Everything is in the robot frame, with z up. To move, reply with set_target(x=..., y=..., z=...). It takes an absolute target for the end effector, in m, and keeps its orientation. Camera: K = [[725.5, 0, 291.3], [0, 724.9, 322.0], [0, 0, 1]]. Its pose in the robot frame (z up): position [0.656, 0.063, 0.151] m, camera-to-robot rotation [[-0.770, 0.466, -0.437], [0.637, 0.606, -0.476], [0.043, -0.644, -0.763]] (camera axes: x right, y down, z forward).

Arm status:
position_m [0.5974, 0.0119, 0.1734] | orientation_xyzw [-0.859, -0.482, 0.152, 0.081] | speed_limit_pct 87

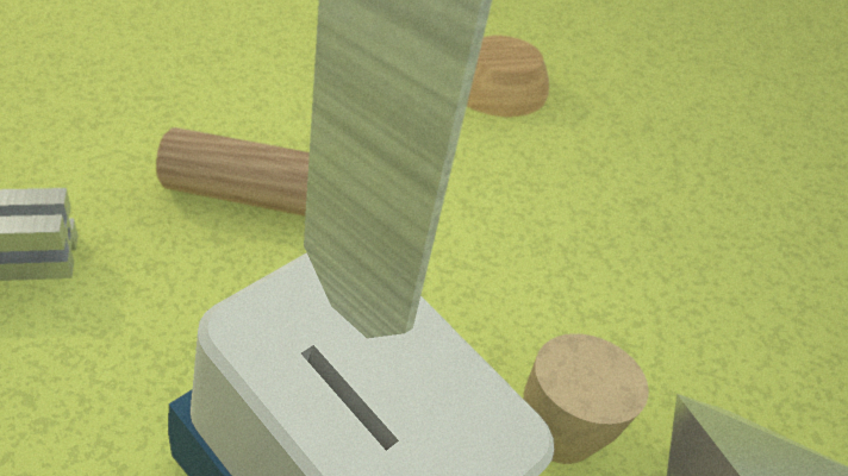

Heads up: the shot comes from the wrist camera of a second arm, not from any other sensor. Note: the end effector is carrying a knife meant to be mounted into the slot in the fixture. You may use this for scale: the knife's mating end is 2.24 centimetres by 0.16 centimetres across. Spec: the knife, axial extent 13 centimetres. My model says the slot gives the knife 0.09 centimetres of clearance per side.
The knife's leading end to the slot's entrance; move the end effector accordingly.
set_target(x=0.5941, y=0.0115, z=0.1493)
